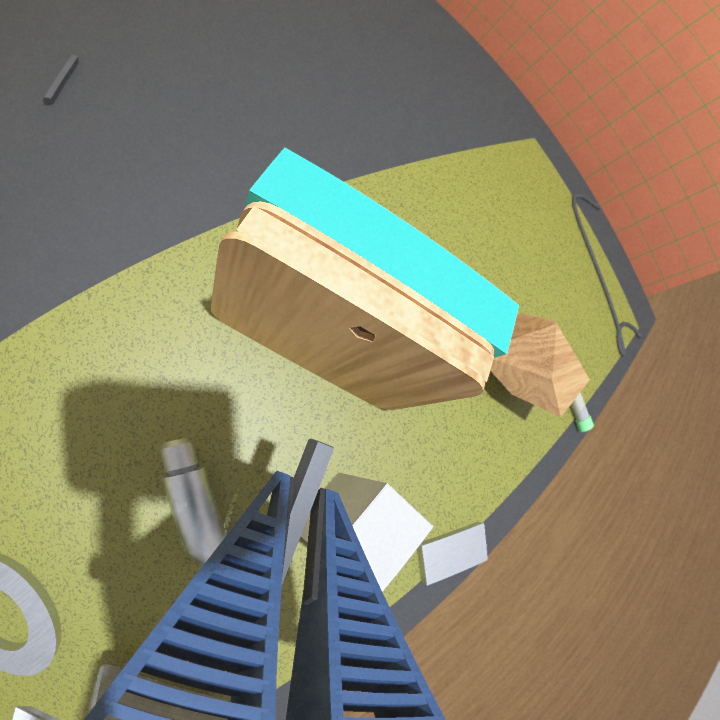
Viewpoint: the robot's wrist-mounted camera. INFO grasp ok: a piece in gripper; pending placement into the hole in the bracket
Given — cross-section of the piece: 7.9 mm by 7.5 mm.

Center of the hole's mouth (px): x=362, y=333
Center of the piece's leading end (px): x=323, y=443
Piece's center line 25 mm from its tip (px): x=291, y=525
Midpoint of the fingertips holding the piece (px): x=304, y=487
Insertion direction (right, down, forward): [0.38, -0.86, 0.34]
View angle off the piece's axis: 87 degrees
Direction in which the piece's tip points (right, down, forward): [0.34, -0.90, 0.28]
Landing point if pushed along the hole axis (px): x=374, y=327
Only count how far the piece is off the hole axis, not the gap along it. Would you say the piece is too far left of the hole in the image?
No
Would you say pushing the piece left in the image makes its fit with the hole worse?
No
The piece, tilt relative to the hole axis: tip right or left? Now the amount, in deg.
Left, 3 degrees
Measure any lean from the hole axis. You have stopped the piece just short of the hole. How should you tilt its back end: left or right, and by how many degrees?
Left, 3°
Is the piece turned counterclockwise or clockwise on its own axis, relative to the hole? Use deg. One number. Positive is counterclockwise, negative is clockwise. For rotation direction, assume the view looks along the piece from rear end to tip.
0
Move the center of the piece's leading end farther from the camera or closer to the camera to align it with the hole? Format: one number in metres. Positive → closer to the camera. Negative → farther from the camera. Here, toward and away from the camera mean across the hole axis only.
-0.008
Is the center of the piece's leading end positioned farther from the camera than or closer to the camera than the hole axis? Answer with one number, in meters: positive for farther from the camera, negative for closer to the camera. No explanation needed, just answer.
-0.008
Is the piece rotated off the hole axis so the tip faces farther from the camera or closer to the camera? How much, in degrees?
Closer, 4 degrees
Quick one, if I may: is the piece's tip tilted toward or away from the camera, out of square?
Toward
